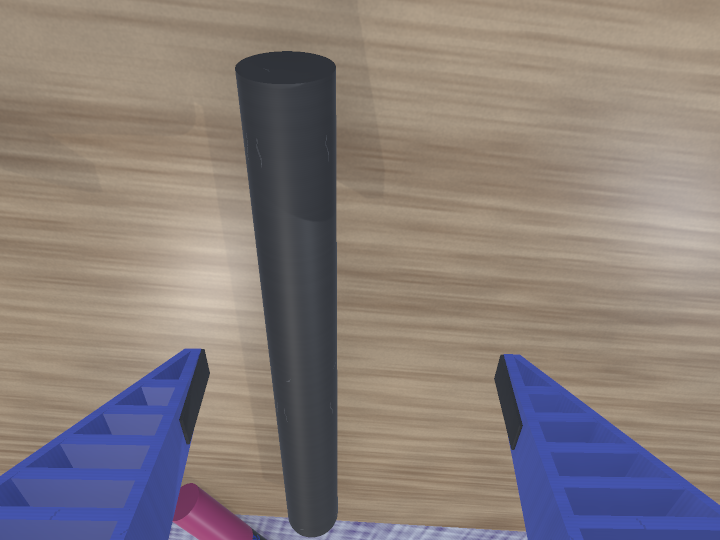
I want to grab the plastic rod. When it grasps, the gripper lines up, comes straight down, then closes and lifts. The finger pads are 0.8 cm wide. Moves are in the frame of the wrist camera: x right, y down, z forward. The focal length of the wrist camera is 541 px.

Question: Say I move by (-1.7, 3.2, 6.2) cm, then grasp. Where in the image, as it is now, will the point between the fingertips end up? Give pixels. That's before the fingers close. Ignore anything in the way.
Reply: (305, 424)

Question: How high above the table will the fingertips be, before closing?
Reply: 1.1 cm

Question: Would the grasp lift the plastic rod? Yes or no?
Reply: Yes

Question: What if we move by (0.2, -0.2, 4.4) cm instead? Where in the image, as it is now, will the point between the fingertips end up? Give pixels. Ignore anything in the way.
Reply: (360, 334)

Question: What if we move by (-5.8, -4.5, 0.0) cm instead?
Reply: (102, 168)
